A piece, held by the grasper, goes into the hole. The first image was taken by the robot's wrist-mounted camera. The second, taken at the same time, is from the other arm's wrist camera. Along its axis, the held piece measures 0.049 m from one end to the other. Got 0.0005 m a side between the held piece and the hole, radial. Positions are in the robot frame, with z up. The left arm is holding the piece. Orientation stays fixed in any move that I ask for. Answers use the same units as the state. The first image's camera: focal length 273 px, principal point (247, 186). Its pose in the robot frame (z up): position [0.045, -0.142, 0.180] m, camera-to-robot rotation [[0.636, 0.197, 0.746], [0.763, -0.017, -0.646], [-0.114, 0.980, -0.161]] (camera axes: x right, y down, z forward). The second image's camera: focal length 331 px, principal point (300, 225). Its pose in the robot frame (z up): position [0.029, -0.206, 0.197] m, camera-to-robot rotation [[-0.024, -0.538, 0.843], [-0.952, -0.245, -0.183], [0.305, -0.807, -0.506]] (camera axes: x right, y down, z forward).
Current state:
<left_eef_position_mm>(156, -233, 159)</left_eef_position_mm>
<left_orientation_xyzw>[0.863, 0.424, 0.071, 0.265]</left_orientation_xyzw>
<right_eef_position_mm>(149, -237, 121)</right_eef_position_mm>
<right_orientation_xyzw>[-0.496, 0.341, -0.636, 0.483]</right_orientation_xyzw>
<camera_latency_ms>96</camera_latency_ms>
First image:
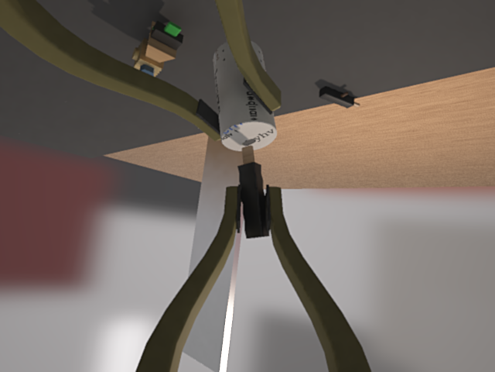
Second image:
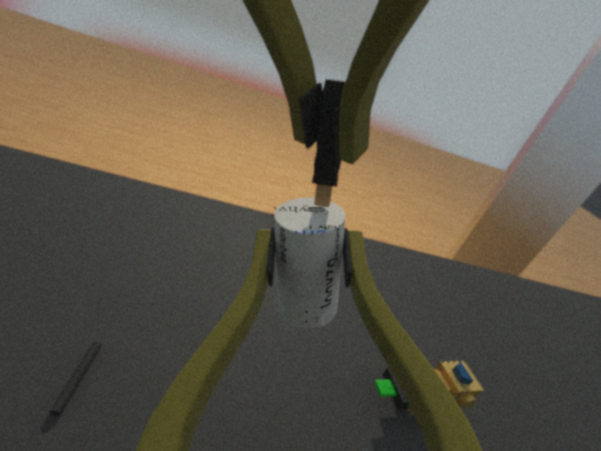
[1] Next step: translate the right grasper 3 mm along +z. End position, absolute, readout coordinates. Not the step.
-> (149, -237, 124)

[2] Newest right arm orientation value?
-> [-0.496, 0.341, -0.636, 0.483]

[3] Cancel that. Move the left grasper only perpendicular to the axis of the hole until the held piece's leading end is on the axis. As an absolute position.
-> (155, -231, 158)
